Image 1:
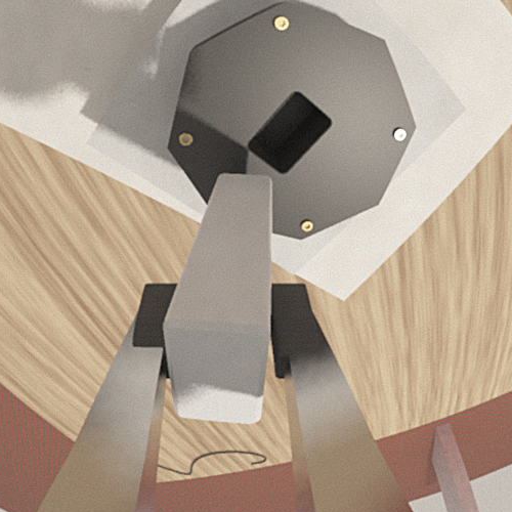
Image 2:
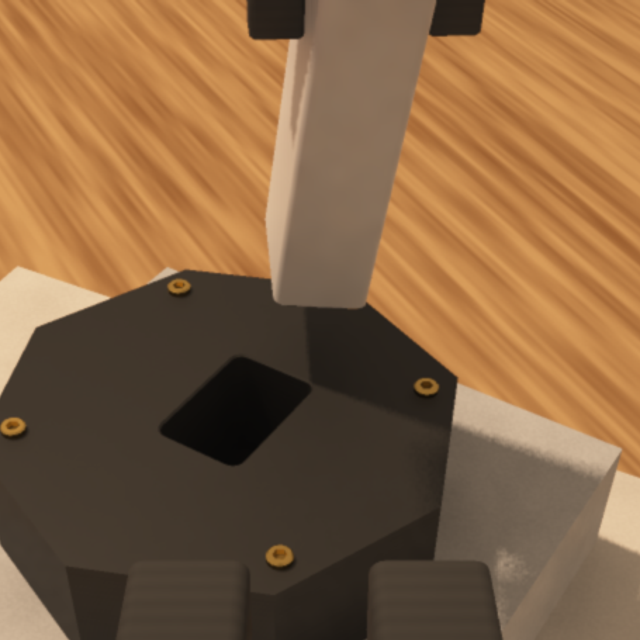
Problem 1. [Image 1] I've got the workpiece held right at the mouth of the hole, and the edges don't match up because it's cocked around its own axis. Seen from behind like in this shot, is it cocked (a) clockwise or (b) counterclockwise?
b
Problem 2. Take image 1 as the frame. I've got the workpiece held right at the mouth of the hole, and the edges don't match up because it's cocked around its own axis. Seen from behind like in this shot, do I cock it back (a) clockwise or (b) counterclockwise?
a
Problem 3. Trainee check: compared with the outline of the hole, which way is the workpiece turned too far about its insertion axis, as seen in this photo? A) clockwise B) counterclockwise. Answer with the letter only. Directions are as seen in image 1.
B
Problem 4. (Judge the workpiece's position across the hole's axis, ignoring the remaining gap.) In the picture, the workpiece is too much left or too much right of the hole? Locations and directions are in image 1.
Too much left
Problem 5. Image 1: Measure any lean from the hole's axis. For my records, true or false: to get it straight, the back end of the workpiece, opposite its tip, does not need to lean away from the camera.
False
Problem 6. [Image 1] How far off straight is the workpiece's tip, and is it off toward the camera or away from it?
7°, away from the camera
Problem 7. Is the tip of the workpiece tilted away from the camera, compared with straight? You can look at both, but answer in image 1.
Yes
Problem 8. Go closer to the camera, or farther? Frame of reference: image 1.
Closer.
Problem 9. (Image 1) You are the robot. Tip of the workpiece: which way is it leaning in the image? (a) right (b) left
a
